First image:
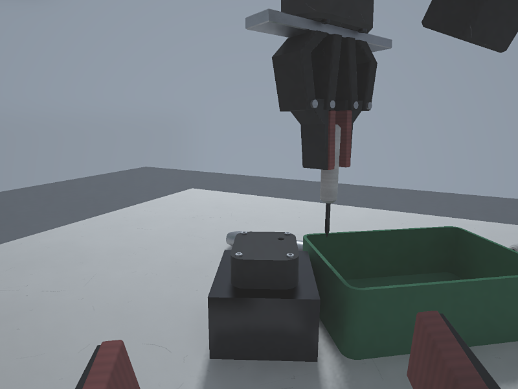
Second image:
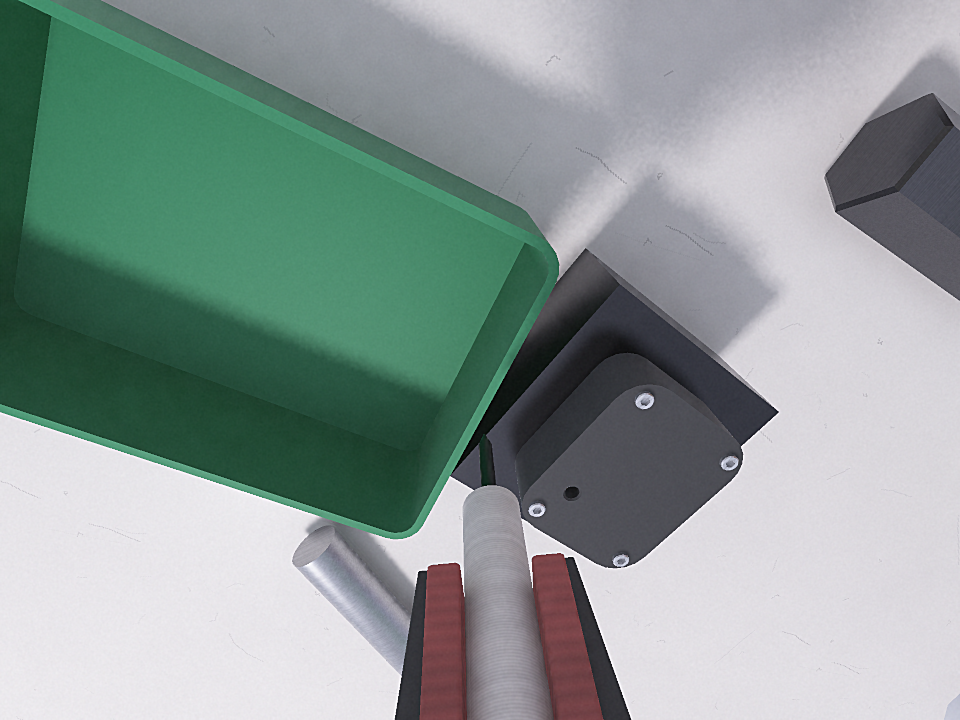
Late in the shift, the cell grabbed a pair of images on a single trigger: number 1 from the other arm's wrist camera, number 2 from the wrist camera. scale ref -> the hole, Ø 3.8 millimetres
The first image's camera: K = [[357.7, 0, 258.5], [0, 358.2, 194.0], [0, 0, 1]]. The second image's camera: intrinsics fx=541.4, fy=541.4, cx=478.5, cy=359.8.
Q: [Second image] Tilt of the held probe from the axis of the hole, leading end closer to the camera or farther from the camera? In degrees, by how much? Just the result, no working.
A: 0°
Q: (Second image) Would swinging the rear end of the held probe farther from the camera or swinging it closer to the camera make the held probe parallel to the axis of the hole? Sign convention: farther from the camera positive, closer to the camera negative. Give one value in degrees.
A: 0
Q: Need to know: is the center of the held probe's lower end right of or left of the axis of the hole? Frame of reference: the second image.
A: left
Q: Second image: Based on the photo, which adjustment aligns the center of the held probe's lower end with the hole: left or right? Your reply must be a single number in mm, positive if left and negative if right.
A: -18.2
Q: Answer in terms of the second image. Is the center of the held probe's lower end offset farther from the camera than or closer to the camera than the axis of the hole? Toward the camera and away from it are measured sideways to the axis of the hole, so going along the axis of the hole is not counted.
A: closer
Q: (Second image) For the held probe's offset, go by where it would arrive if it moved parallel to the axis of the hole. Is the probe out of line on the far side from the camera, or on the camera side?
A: On the camera side, 24.1 mm.
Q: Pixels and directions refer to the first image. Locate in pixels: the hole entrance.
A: (280, 238)
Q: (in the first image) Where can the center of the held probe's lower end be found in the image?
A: (326, 237)
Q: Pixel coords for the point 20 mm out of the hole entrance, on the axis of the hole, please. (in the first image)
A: (281, 209)
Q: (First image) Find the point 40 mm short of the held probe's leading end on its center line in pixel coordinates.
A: (329, 177)
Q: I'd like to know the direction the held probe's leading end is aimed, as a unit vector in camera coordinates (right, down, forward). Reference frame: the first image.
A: [0.00, 0.98, 0.22]
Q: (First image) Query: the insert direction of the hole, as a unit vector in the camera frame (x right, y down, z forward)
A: [0.00, 0.98, 0.22]
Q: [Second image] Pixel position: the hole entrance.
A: (572, 493)
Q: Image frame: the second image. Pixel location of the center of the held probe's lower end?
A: (484, 434)
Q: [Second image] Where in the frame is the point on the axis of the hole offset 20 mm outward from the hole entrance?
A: (590, 551)
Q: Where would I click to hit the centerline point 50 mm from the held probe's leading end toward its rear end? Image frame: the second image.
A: (500, 612)
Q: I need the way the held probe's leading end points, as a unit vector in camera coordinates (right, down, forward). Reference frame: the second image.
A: [-0.04, -0.42, 0.91]
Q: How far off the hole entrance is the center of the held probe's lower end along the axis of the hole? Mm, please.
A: 2.1 mm
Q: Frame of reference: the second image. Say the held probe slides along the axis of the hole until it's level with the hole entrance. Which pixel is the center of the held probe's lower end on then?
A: (483, 429)
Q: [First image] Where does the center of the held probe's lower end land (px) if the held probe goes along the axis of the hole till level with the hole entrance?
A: (326, 240)
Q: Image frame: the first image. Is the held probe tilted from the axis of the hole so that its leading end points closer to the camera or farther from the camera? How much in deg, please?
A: 0°
